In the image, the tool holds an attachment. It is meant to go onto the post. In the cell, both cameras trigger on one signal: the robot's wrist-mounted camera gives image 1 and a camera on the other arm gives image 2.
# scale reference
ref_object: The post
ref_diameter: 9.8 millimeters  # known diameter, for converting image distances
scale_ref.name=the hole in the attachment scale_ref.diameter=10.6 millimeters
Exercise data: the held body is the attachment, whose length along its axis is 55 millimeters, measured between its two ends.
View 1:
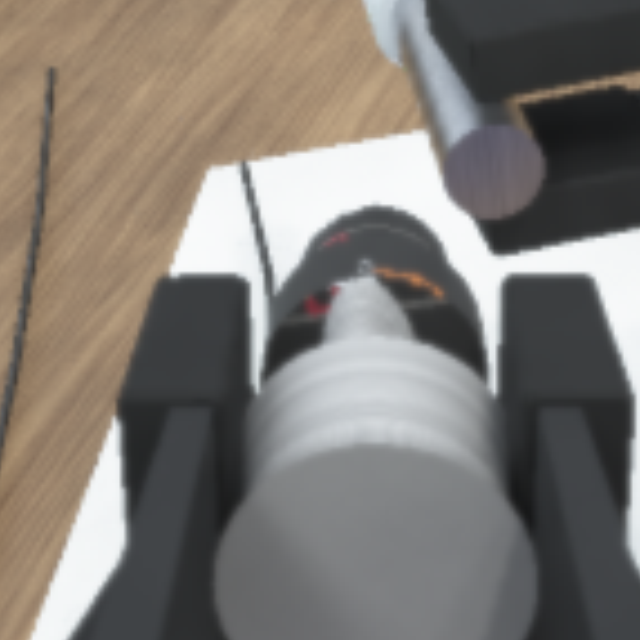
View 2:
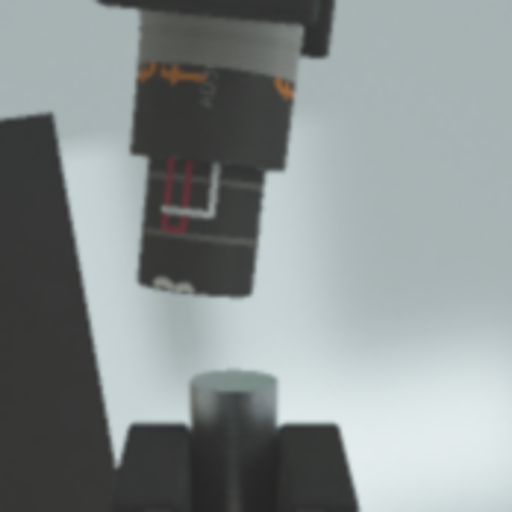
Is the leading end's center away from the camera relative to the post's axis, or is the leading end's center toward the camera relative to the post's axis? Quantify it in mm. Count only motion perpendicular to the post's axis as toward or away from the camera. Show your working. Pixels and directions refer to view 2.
View 2: leading end at (194, 290), post at (234, 380)
View 1: leading end at (374, 275), post at (493, 172)
Let g be the gap along the axis, d the offset away from view 2's camera, and s the offset to the right in view 2
s ≈ -4.5 mm
In view 2 it looks 10.7 mm out along the axis: 0.97 g + 0.24 d = 10.7
In view 1 it looks -13.6 mm across the axis (right is positive): -0.97 d + 0.23 s = -13.6
Solving: g = 7.8 mm, d = 13.0 mm
=> away, 13.0 mm

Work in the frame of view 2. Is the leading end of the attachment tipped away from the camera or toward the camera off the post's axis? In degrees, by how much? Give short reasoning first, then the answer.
If it were straight, the attachment would be seen about 81° from end-on
It's seen about 85° from end-on
Its rear end leans 85 - 81 = 4° away from the camera, so its leading end points toward the camera
=> toward, 4 deg

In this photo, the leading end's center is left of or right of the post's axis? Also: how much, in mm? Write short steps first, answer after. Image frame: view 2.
Leading end at (194, 290), post at (234, 380)
Gap along the axis ≈ 7.9 mm
Pushed straight on, it lands at (195, 354)
Its miss has a component of 38.6 px left
Scale that way ≈ 8.63 px/mm
Offset = 38.6 / 8.63 = 4.5 mm
=> left, 4.5 mm
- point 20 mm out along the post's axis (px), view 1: (530, 265)
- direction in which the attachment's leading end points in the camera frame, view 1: [0.03, -0.39, 0.92]
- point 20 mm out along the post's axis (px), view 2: (234, 194)
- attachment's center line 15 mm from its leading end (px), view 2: (207, 160)
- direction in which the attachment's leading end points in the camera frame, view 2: [-0.11, 0.97, 0.22]
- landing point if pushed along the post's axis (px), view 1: (366, 238)
